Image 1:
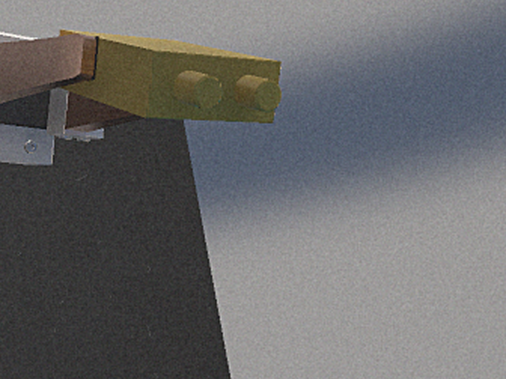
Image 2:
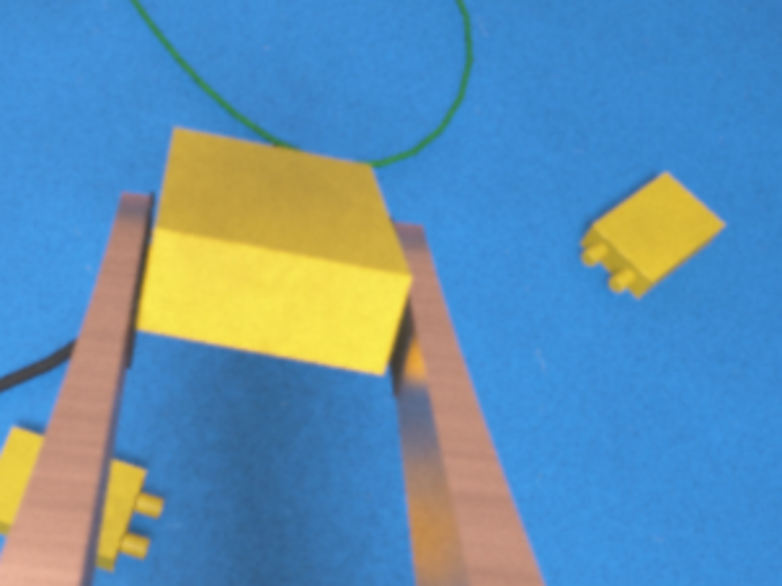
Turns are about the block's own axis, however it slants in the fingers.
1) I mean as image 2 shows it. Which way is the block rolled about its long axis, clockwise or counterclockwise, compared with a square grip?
Clockwise
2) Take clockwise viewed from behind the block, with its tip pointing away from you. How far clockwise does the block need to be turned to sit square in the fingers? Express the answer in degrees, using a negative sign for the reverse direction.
-5
